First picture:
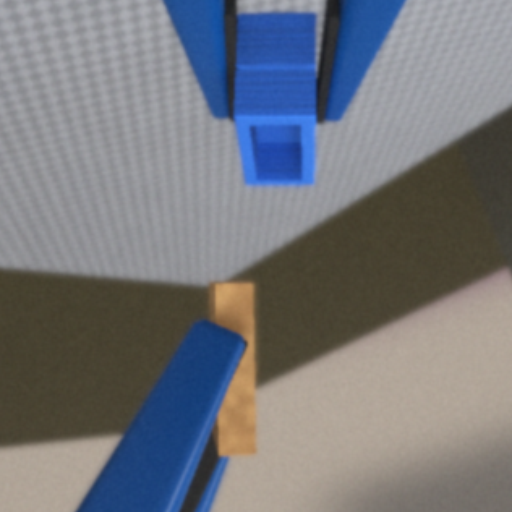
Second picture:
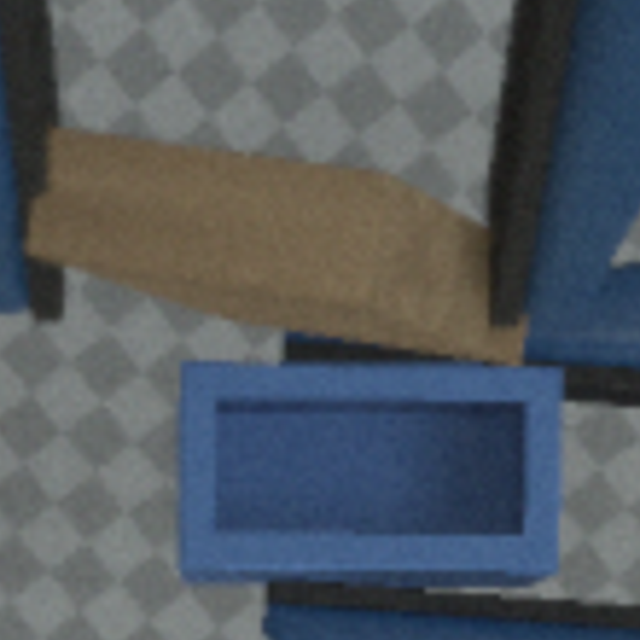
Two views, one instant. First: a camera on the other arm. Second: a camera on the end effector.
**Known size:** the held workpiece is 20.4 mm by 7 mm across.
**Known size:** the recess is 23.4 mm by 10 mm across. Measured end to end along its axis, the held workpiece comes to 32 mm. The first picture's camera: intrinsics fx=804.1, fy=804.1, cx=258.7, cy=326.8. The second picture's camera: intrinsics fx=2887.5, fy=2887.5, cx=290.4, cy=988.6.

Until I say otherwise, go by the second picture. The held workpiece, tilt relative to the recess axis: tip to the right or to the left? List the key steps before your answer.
Tip at (381, 289)
30 mm back along its center line: (215, 219)
If it were straight, that would be at (408, 203)
The difference has a component of 192.0 px to the left
At about 18.09 px/mm, that's 192.0 / 18.09 = 10.6 mm
Its back end leans asin(10.6 / 30) = 21° that way, so its tip points to the right
Answer: Right
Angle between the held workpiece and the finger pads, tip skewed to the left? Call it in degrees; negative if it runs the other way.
-21
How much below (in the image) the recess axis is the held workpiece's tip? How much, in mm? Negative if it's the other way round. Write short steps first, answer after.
Tip at (381, 289), recess at (370, 466)
Gap along the axis ≈ 27.3 mm
Pushed straight in, it lands at (362, 346)
Its miss has a component of 120.4 px toward the top of the picture
Scale that way ≈ 13.54 px/mm
Offset = 120.4 / 13.54 = 8.9 mm
Answer: -8.9
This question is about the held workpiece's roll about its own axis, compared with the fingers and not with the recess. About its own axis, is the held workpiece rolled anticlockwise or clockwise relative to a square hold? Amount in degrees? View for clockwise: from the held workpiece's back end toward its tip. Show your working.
Across its tip, its midline runs from (371, 343) to (390, 234)
Square in the fingers, that would run from (380, 344) to (381, 234)
So it's rolled about 10° clockwise
Answer: Clockwise, 10°
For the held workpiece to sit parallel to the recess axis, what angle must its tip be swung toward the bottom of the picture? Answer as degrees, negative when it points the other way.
1
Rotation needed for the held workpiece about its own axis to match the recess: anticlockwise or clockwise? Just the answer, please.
Anticlockwise
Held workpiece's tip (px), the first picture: (229, 281)
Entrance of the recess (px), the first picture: (277, 154)
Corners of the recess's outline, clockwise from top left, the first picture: (249, 125), (301, 124), (302, 180), (256, 180)
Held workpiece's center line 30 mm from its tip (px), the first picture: (232, 432)
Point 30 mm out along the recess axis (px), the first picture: (274, 294)
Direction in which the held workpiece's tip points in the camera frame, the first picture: [-0.02, -1.00, -0.08]
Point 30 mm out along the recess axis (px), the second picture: (391, 422)
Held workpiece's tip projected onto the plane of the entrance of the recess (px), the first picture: (234, 156)
